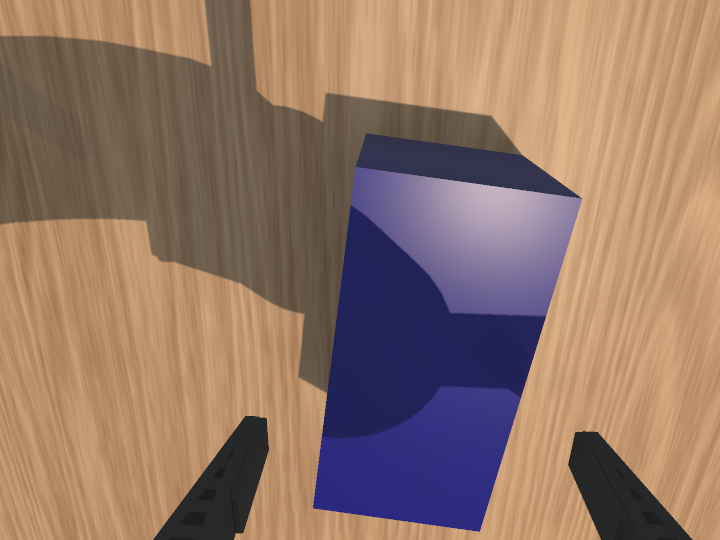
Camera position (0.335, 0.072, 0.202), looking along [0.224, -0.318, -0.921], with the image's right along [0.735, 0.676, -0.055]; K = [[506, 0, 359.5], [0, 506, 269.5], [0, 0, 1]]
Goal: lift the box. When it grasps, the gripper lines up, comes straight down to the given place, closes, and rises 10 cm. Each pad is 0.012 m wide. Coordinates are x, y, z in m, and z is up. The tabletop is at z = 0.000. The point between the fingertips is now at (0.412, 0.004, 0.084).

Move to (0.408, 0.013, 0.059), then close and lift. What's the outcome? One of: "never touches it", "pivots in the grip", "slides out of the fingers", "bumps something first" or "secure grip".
secure grip

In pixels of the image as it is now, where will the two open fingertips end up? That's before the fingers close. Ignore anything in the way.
(292, 357) and (560, 368)
